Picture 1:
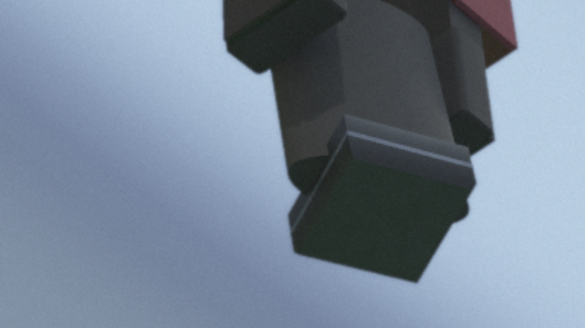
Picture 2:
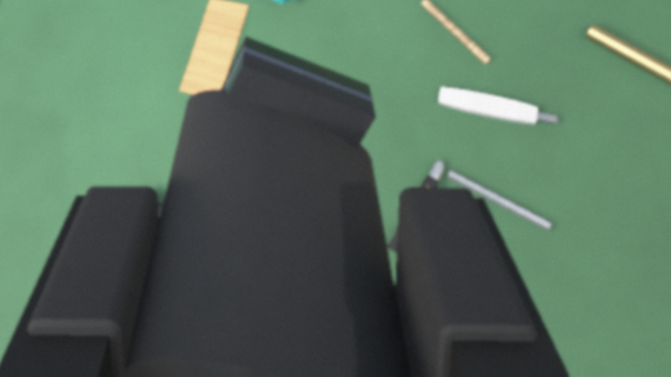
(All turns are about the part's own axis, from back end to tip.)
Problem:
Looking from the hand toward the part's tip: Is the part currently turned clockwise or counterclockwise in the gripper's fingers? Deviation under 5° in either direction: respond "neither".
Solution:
Clockwise
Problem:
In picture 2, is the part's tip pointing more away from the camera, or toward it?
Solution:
Away
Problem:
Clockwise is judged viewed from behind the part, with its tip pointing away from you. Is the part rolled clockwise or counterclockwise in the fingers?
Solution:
Clockwise
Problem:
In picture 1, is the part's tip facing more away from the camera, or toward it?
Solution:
Toward
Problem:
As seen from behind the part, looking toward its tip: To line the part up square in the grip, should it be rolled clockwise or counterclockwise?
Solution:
Counterclockwise
